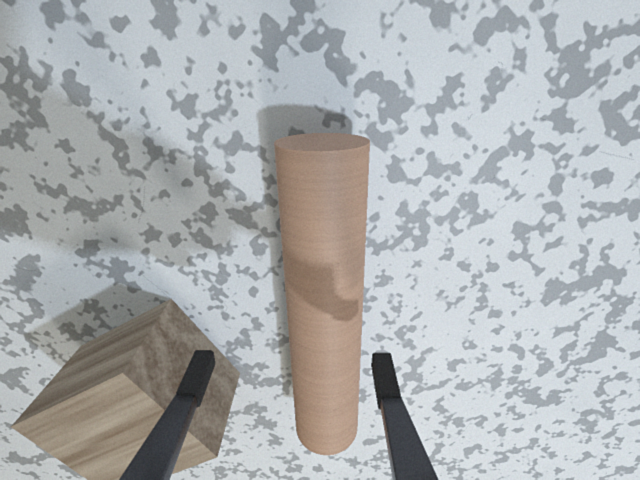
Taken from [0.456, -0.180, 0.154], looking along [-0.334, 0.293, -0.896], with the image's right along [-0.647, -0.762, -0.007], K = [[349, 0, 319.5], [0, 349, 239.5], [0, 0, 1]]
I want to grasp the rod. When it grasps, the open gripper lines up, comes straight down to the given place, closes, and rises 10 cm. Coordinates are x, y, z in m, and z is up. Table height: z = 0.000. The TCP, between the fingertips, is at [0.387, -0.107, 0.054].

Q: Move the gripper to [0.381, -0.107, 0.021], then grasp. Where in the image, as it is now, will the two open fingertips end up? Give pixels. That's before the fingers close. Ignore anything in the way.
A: [244, 313] and [370, 315]

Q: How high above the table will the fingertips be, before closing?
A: 0.021 m

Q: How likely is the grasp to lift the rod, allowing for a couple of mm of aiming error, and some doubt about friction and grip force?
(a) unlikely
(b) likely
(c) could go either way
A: b

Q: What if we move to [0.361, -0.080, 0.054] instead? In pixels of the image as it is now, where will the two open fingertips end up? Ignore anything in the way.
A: [219, 421] and [358, 423]

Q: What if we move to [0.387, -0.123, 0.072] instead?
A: [232, 374] and [417, 376]

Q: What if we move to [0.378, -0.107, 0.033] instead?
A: [244, 333] and [378, 334]

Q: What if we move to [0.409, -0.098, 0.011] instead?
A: [194, 273] and [318, 275]
